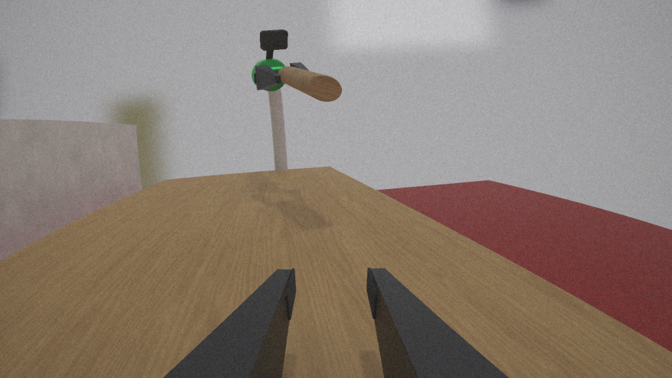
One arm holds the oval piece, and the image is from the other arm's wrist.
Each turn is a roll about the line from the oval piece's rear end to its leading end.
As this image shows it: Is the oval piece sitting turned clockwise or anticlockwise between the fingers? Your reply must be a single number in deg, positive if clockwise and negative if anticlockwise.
+19.0
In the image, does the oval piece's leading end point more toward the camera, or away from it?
Toward
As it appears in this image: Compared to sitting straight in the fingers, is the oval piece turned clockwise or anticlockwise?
Clockwise
